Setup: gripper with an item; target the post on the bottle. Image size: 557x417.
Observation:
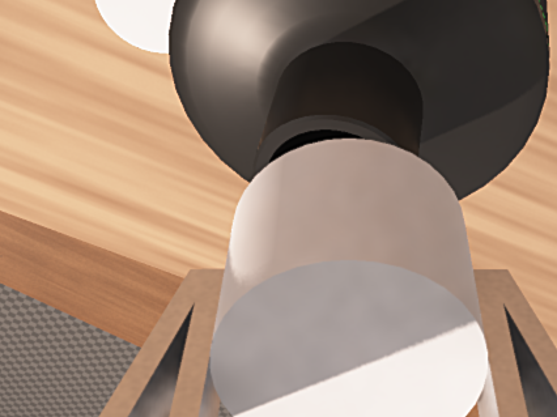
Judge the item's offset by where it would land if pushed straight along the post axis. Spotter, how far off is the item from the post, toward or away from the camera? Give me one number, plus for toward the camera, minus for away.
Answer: +6.4 mm
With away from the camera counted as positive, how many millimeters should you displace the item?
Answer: 6.4 mm
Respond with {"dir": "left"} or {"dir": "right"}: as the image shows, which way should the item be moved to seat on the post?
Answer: {"dir": "left"}
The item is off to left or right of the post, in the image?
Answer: Right
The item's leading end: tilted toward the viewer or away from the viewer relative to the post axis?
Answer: Away
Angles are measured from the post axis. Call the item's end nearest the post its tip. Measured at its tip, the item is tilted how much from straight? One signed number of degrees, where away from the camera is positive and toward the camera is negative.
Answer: +9°
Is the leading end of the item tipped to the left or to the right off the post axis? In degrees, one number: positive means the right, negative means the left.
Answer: -6
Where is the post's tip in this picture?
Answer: (332, 183)
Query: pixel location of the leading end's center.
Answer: (348, 238)
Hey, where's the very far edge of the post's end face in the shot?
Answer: (322, 239)
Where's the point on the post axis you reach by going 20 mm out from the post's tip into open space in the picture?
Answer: (307, 304)
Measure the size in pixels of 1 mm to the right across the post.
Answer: 8.2
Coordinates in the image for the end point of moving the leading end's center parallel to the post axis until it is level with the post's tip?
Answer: (364, 148)
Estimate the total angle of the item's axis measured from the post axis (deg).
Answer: 10
